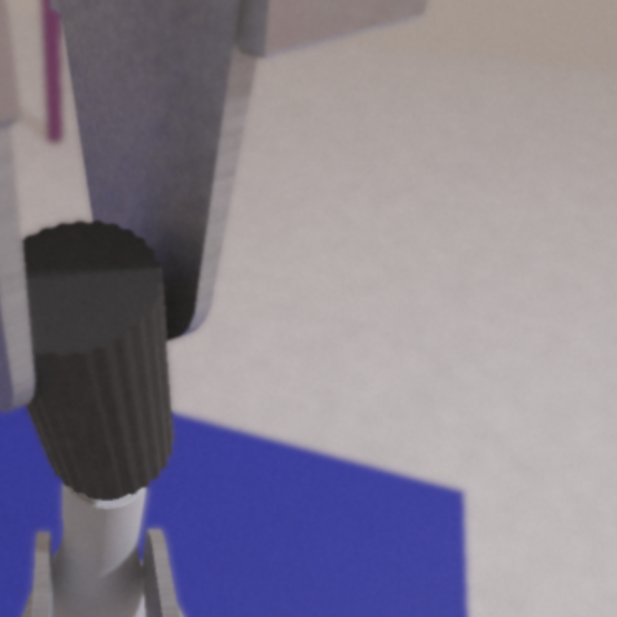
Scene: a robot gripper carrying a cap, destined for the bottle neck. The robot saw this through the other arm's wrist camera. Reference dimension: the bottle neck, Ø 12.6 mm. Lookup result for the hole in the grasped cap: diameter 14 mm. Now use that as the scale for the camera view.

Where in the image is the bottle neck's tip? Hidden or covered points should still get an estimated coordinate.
(105, 470)
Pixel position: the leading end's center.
(109, 439)
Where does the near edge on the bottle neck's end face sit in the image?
(102, 507)
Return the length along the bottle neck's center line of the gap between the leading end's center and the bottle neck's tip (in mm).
8.0
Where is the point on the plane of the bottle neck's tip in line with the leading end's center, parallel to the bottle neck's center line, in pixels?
(106, 472)
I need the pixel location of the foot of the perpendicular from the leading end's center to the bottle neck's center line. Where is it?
(108, 437)
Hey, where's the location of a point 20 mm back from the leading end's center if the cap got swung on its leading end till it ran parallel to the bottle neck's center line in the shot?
(117, 335)
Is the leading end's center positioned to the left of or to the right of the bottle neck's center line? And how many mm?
0.2 mm right
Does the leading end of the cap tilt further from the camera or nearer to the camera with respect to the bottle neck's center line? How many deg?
8.0° further
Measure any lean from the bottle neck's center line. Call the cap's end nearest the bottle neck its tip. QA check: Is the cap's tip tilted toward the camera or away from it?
The tip is tilted 8.0° away from the camera.
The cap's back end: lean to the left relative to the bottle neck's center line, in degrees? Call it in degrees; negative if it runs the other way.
9.0
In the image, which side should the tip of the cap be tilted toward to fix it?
Left
